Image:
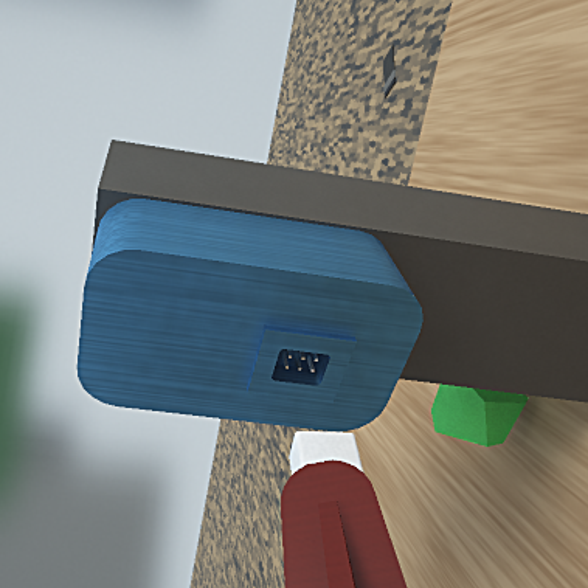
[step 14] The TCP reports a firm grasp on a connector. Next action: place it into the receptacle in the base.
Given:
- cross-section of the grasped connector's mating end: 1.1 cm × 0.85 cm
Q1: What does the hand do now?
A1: Swing the connector's back end 3.4° right and 6.9° towards the camera, pivoting on its leading end. Twist it 7.1° clockwise, as seen from its back end. Then guide it straight in.

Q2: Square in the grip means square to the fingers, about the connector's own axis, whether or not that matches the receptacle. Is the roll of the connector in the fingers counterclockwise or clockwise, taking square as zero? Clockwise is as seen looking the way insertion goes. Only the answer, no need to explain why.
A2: Clockwise

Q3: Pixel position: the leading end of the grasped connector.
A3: [321, 445]

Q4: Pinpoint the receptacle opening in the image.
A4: [300, 367]

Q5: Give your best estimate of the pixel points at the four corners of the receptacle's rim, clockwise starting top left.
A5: [280, 348], [331, 355], [319, 386], [270, 380]

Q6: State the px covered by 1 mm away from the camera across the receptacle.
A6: 3.5

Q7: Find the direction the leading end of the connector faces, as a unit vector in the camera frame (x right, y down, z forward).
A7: [0.01, -0.65, 0.76]

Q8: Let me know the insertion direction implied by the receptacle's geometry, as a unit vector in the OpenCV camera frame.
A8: [-0.01, -0.55, 0.84]

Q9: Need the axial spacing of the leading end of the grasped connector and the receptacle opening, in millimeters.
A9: 24 mm

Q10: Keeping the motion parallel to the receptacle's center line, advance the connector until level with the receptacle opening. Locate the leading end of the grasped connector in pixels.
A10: [299, 367]
